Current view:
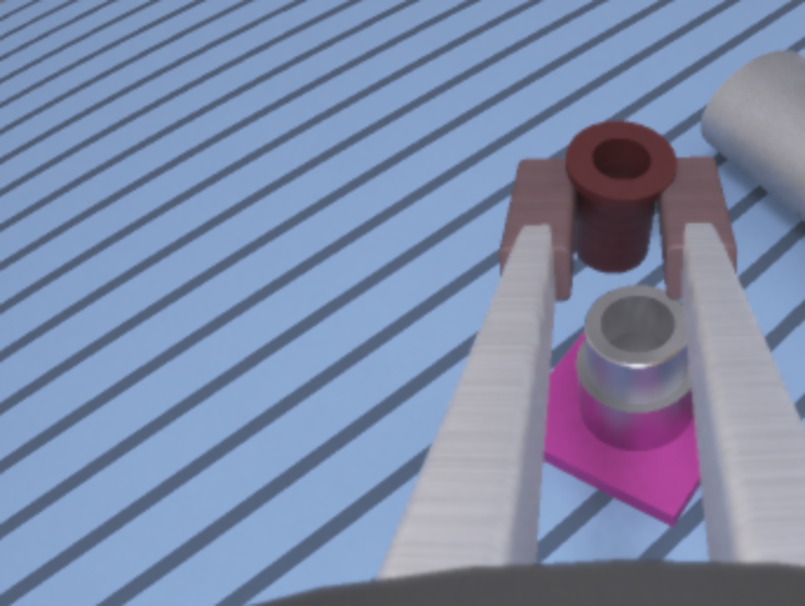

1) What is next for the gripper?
Swing the held part's top 5.3° left and 4.3° to the far side, pivoting on its lower end. Shift the held part 4.9 mm right and 1.9 mm to the near side. Then push it straight in.
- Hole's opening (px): [637, 323]
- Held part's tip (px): [611, 244]
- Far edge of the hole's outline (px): [637, 295]
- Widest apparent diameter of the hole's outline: 74 px
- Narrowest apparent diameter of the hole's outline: 57 px
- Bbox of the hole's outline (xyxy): [600, 295, 674, 352]
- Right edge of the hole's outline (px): [675, 323]
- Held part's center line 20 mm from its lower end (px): [620, 167]
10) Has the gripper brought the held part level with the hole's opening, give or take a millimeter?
No
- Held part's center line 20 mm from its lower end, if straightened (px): [609, 161]
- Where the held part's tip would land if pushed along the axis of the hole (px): [612, 316]
